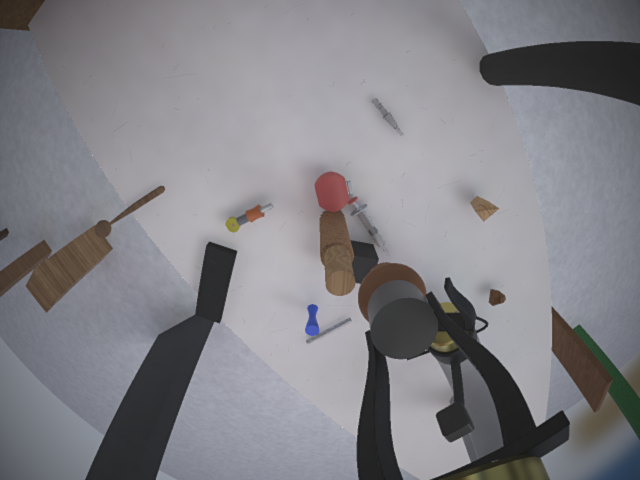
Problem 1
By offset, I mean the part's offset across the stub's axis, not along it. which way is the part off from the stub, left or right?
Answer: right
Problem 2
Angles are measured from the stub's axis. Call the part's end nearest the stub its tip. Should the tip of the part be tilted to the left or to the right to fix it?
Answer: The tip should be tilted to the left.
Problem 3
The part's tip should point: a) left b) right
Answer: a
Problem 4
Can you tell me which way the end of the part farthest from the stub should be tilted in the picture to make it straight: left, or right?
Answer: Right
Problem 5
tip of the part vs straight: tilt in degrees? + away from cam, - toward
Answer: +17.4°
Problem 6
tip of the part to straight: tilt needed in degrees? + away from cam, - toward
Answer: -17.4°
